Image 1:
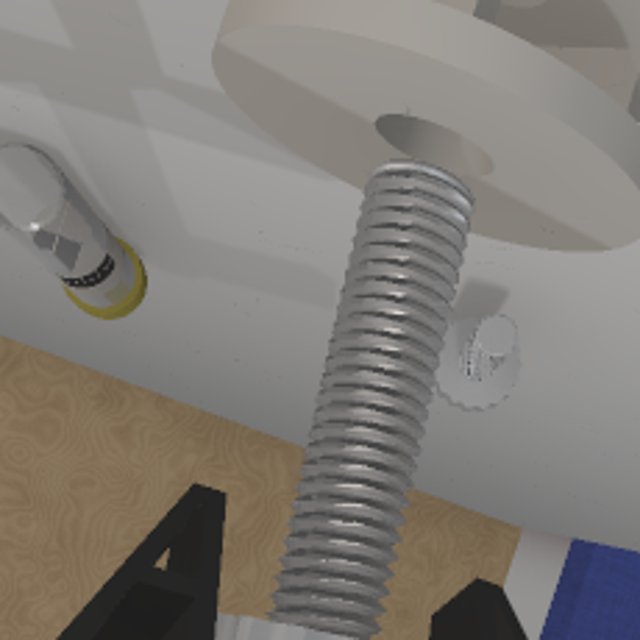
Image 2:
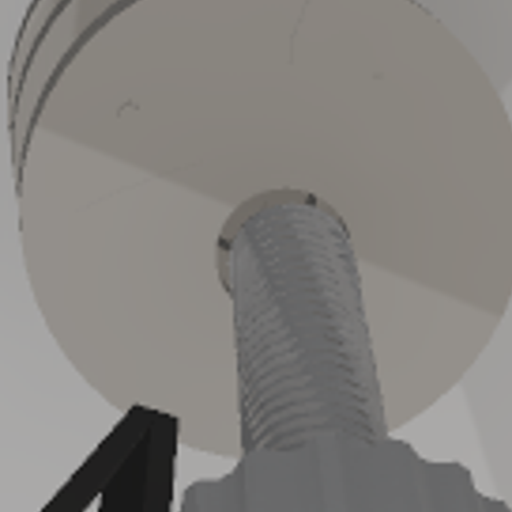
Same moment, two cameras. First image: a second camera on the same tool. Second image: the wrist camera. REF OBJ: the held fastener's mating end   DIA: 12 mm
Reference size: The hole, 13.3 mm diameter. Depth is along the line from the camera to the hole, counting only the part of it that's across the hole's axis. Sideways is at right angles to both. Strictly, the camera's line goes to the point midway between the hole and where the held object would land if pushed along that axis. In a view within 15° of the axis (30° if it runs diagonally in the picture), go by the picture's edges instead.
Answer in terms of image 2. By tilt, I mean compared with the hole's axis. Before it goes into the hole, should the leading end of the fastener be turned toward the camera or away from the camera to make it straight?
away
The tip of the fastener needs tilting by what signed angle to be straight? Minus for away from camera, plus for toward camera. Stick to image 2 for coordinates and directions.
-6°
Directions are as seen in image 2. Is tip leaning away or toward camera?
toward
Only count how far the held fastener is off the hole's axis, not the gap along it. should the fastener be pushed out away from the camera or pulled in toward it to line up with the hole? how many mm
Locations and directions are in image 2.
pushed out away from the camera, 1 mm
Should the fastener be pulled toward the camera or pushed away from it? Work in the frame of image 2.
pushed
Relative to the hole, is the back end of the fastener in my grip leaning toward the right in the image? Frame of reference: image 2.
No
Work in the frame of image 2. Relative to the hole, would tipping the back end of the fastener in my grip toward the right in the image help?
Yes
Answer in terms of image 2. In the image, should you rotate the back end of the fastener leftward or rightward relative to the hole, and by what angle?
Rightward, 10°
